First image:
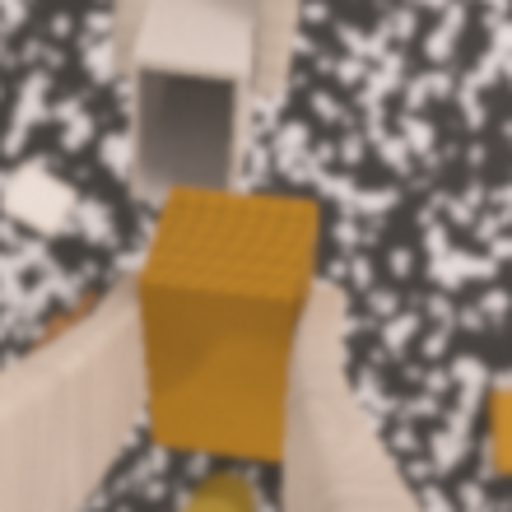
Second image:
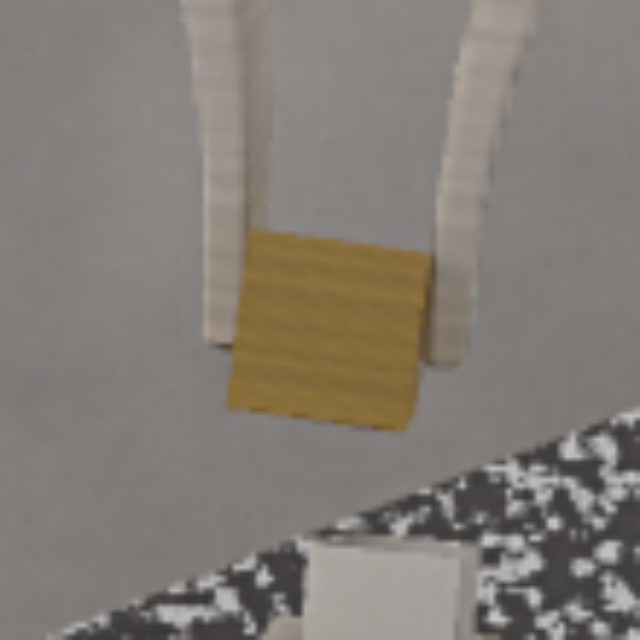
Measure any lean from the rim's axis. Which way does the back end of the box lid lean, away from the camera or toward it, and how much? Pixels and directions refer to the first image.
Toward the camera, 4 degrees.
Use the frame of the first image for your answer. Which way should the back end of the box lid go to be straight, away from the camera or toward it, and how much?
Away from the camera, 4 degrees.
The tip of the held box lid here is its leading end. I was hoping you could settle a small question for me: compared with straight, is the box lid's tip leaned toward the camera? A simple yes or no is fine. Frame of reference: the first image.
No
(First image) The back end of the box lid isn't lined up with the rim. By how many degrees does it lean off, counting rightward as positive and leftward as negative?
-4°
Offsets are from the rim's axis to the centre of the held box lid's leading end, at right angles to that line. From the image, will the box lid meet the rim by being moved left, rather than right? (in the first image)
Yes
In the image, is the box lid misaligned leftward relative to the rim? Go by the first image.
No
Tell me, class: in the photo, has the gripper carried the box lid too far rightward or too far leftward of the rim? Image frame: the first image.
It has carried it too far rightward.
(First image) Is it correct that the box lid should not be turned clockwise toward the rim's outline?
No
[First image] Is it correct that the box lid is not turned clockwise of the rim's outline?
Yes
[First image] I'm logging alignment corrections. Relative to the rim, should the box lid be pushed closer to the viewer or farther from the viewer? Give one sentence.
It should be pushed closer to the viewer.
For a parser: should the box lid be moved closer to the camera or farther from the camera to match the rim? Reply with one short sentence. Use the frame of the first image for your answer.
It should be moved closer to the camera.
